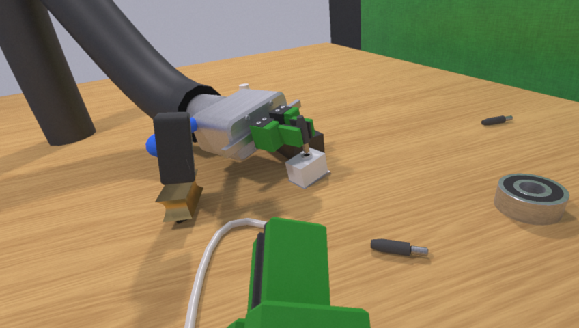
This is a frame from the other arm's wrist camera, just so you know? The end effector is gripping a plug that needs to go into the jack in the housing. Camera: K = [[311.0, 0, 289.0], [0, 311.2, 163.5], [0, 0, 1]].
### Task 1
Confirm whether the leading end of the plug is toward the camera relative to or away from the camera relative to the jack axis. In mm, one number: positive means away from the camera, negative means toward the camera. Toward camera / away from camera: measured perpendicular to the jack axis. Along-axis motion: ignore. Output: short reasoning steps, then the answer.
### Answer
Tip at (306, 152), jack at (306, 155)
Gap along the axis ≈ 7.9 mm
Pushed straight in, it lands at (308, 159)
Its miss has a component of 4.5 px toward the camera
Scale that way ≈ 0.54 px/mm
Offset = 4.5 / 0.54 = 8.3 mm
So: -8.3
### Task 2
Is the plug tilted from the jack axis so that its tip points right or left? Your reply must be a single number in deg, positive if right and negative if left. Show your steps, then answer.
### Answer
Tip at (306, 152)
30 mm back along its center line: (301, 122)
If it were straight, that would be at (301, 122)
The difference has a component of 0.0 px left
At about 1.15 px/mm, that's 0.0 / 1.15 = 0.0 mm
Its rear end leans asin(0.0 / 30) = 0° that way
So: 0
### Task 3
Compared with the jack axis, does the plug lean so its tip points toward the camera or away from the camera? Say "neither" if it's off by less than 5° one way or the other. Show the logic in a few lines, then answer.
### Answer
Tip at (306, 152)
30 mm back along its center line: (301, 122)
If it were straight, that would be at (301, 122)
The difference has a component of 0.0 px toward the camera
At about 0.48 px/mm, that's 0.0 / 0.48 = 0.0 mm
Its rear end leans asin(0.0 / 30) = 0° that way
So: neither
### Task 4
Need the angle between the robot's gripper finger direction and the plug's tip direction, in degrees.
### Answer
90°
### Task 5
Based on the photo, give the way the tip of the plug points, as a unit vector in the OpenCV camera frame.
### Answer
[0.19, 0.83, 0.52]
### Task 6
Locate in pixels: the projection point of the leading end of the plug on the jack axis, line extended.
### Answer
(305, 148)
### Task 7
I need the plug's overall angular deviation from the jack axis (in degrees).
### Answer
0°
